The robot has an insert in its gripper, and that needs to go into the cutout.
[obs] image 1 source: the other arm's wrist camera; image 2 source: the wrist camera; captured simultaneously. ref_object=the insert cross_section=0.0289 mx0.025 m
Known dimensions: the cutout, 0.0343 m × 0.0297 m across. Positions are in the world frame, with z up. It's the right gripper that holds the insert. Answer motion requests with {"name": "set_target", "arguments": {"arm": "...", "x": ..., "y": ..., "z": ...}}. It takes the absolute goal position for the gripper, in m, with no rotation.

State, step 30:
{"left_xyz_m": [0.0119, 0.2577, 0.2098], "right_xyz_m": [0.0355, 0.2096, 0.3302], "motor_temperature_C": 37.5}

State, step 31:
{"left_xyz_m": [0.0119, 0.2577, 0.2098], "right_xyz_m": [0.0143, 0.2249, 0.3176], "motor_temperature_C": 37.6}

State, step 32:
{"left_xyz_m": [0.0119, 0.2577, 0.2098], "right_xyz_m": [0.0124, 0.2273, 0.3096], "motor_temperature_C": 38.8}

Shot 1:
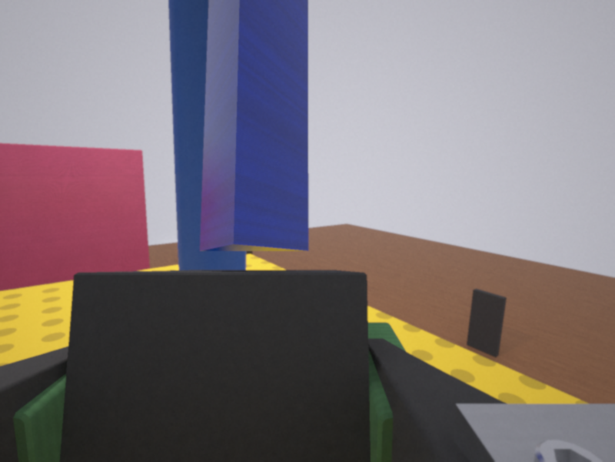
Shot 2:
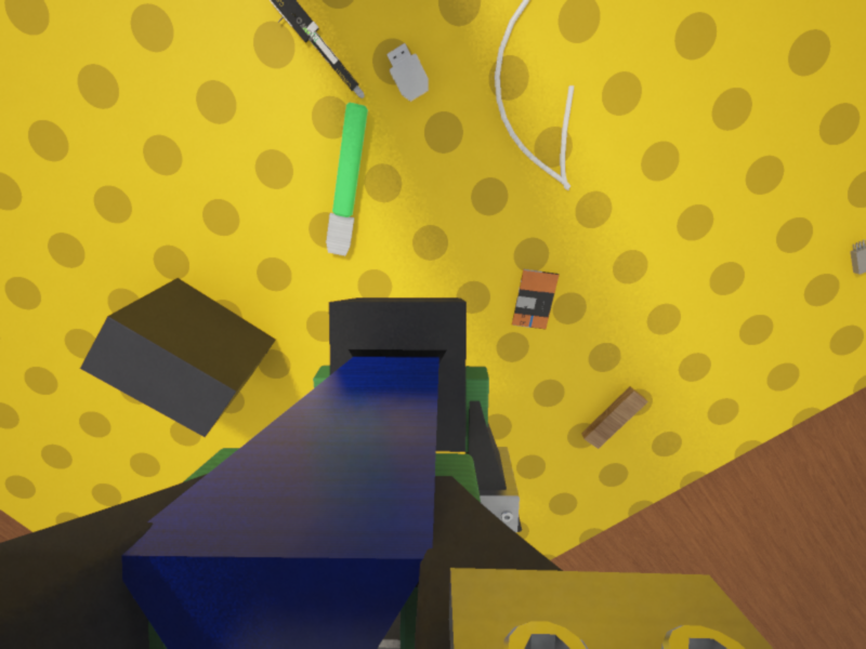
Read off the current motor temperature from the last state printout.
38.8 C
